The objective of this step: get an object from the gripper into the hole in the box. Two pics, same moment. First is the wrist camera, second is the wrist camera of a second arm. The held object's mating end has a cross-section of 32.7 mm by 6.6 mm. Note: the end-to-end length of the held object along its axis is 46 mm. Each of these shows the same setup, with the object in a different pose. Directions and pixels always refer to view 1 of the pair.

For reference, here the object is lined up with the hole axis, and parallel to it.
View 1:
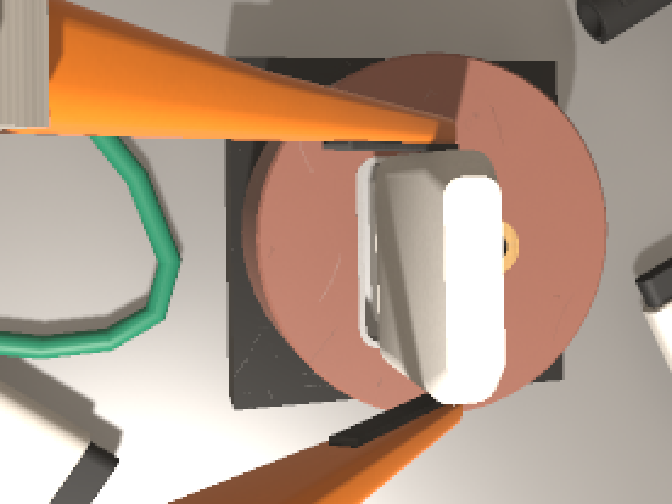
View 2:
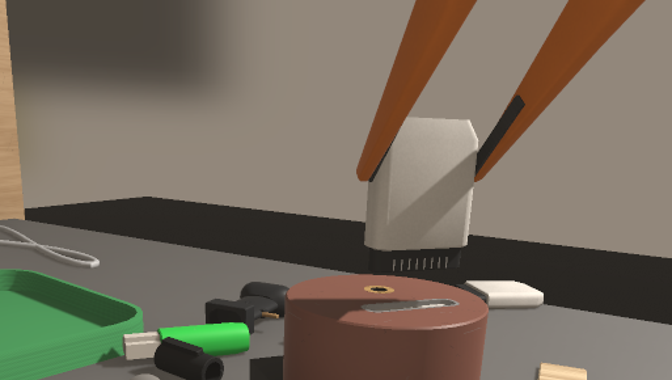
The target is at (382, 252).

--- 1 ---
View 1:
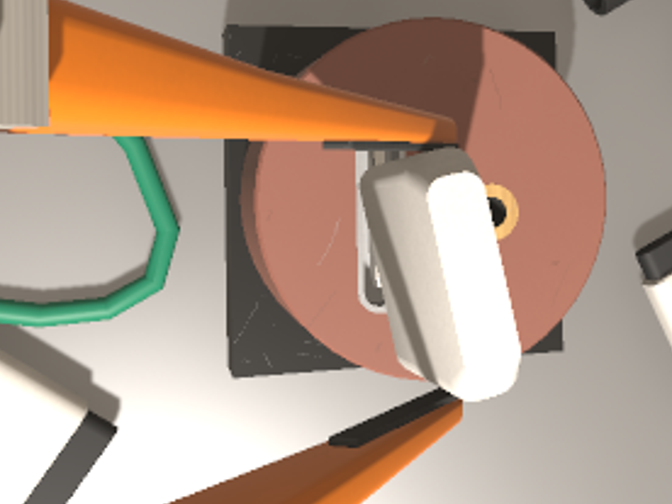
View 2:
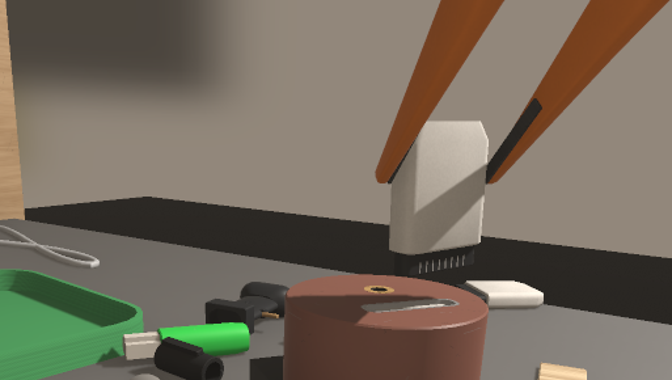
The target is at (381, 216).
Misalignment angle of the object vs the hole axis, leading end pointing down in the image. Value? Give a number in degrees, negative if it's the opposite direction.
2
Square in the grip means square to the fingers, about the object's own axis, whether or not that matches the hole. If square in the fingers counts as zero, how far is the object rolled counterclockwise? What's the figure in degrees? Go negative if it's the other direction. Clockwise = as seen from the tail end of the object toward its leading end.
11
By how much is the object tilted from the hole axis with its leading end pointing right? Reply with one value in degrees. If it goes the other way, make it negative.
0
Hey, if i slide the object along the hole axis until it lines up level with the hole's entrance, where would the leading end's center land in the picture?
(383, 259)
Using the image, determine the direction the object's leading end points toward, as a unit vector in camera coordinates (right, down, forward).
[-0.33, 0.07, 0.94]

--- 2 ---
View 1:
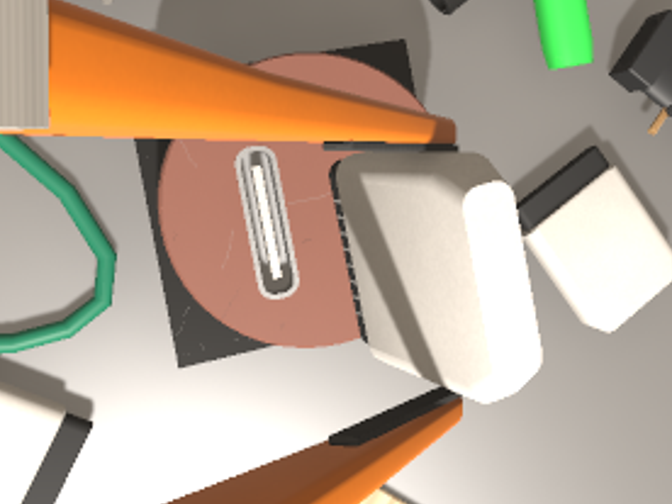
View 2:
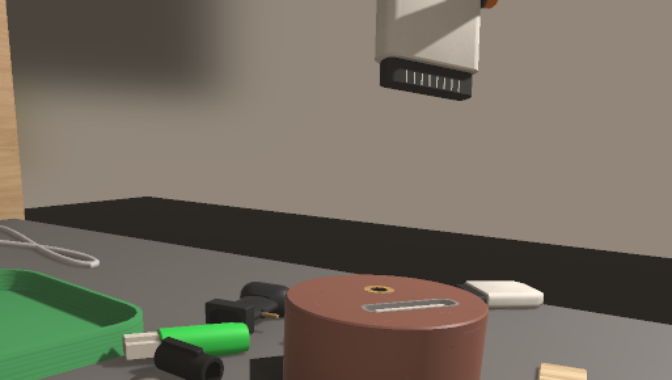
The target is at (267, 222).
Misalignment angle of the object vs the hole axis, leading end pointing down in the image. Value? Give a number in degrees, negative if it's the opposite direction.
-2
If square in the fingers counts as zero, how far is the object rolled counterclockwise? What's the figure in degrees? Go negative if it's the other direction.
12
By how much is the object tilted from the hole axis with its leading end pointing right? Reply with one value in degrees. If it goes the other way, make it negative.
-13
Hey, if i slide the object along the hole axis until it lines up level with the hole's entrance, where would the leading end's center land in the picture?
(306, 233)
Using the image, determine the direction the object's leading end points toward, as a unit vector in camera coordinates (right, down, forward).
[-0.53, -0.01, 0.85]

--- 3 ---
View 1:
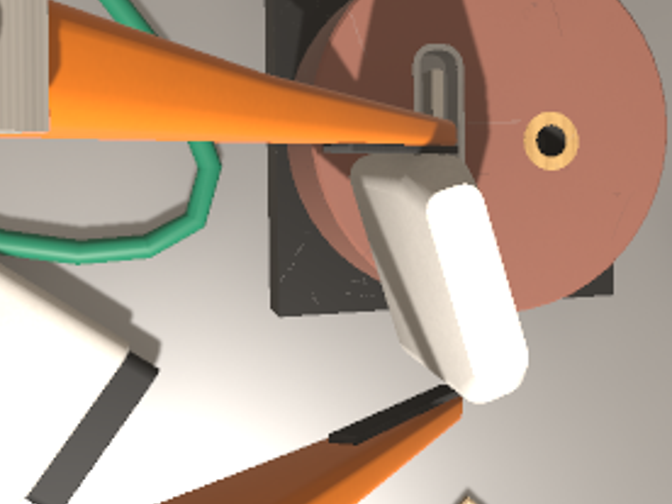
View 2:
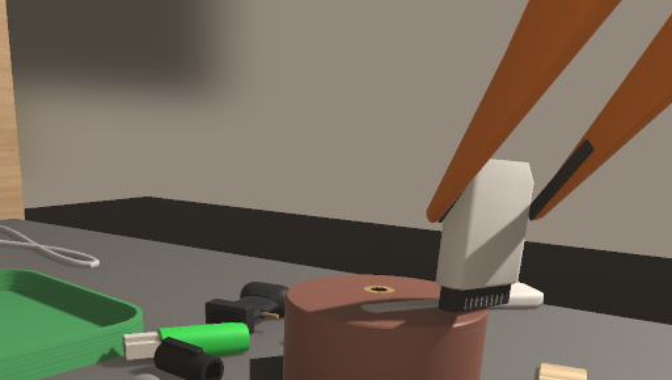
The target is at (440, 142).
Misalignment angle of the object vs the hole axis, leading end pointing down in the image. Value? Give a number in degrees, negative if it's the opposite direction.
-3
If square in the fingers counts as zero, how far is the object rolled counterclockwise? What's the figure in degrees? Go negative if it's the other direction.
17
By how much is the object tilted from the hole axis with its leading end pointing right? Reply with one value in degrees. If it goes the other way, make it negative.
-1
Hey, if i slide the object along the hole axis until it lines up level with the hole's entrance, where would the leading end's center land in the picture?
(391, 247)
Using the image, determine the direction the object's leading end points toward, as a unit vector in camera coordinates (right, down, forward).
[-0.35, -0.02, 0.94]

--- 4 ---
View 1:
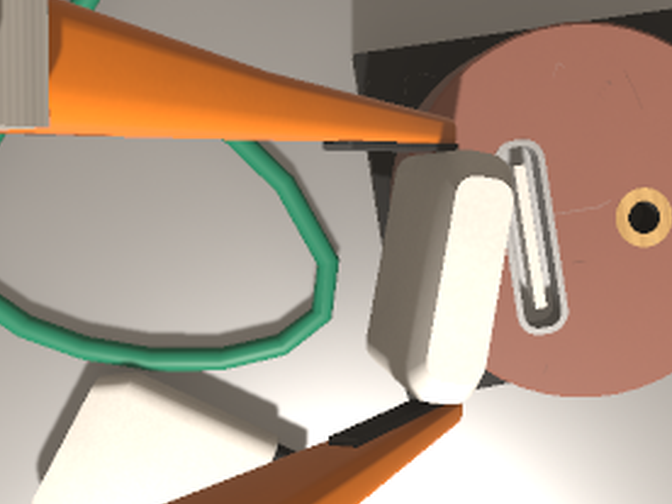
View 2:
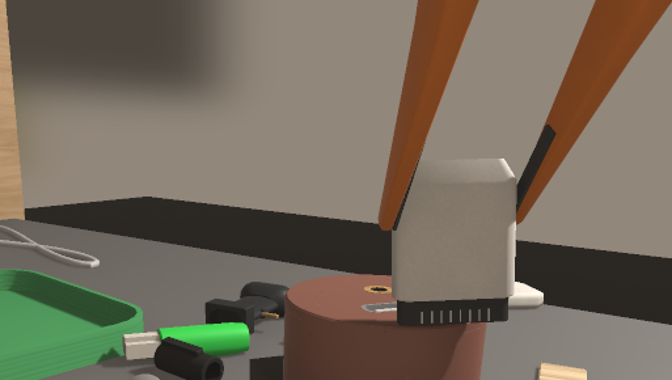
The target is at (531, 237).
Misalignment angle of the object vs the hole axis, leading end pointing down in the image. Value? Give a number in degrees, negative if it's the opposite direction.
2
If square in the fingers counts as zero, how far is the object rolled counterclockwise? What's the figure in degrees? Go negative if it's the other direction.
-12
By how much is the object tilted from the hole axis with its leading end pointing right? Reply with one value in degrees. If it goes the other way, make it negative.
-7
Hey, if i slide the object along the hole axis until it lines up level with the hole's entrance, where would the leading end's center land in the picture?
(401, 256)
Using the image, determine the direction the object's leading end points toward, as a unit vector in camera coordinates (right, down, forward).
[-0.30, 0.04, 0.95]

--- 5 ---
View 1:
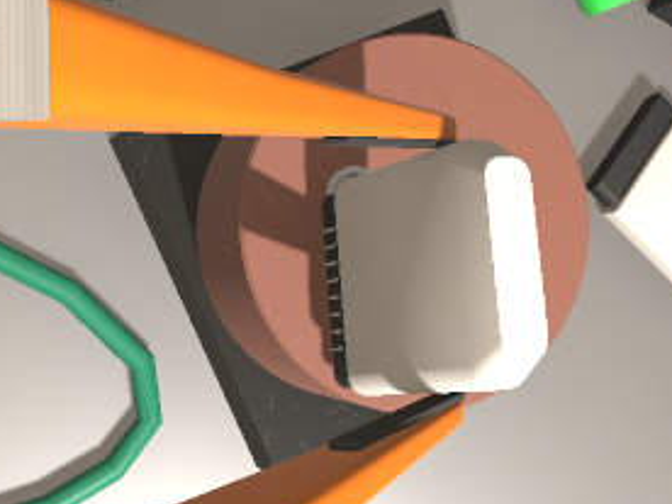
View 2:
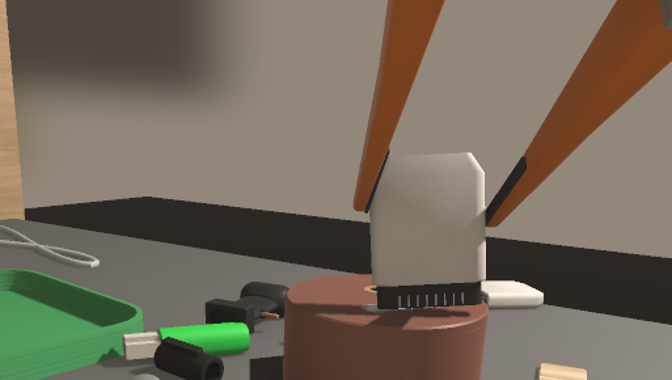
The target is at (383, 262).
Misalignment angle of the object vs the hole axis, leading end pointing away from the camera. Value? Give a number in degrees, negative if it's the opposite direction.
-10
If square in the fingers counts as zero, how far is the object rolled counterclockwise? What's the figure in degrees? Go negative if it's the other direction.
-2
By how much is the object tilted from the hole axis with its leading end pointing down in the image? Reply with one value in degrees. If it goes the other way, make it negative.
5
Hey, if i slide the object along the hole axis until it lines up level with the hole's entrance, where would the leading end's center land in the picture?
(340, 289)
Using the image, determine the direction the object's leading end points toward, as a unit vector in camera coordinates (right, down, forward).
[-0.63, 0.20, 0.75]
